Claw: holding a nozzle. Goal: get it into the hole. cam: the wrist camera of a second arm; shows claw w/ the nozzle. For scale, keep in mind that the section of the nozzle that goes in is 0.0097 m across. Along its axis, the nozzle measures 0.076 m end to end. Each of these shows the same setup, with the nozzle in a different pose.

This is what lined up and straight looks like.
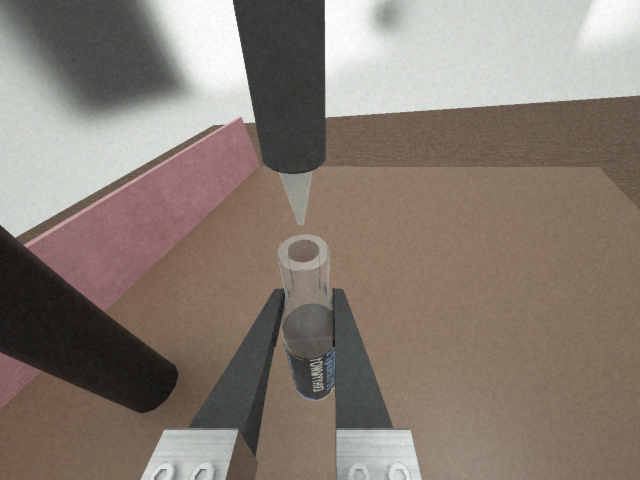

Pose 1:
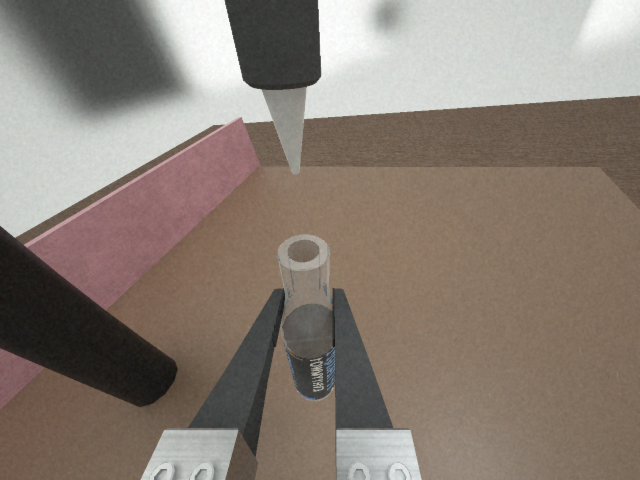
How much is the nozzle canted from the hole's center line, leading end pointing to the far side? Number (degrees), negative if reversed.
1

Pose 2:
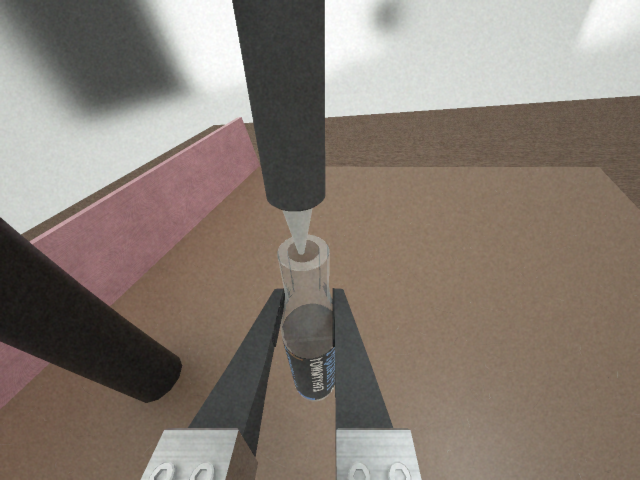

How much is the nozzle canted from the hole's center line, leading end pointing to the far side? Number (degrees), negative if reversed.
-3

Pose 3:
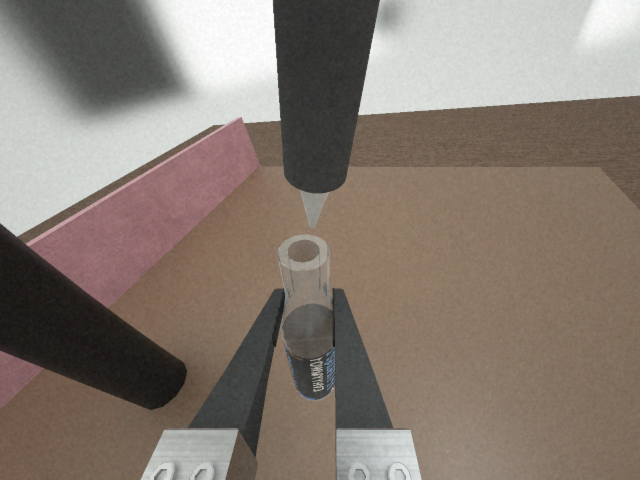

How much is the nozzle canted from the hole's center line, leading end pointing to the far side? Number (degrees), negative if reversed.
12

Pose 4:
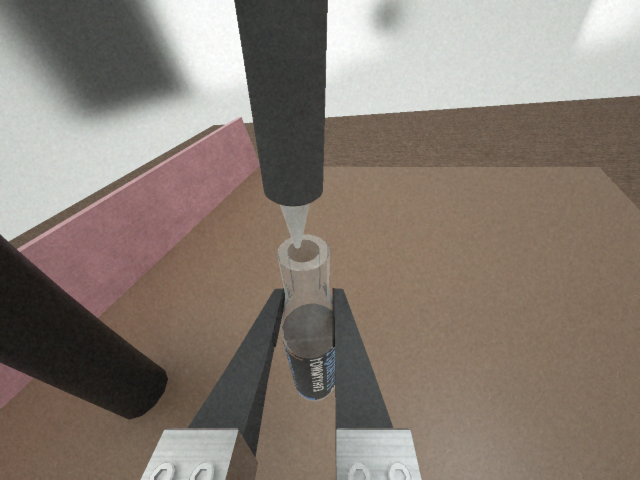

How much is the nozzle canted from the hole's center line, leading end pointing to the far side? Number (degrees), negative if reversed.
0

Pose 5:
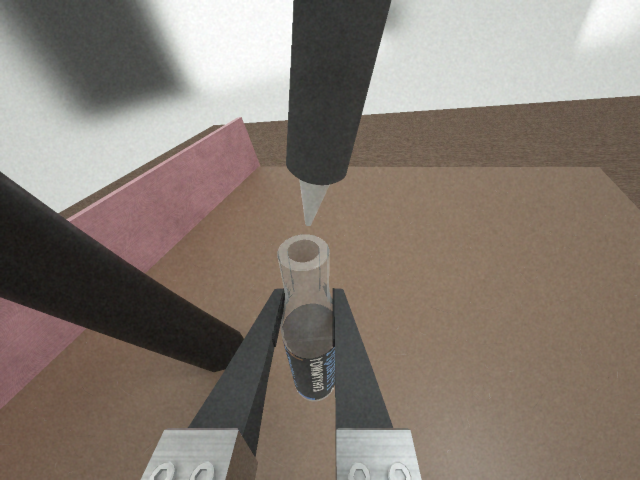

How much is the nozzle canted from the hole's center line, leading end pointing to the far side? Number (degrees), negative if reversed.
7

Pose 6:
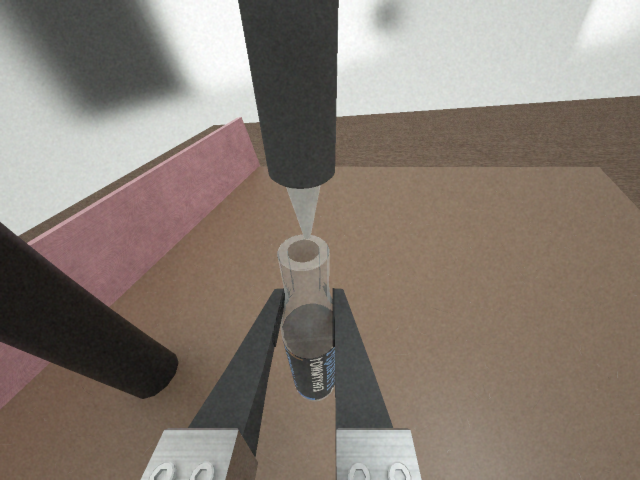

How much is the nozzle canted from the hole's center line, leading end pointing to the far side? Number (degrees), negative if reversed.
0
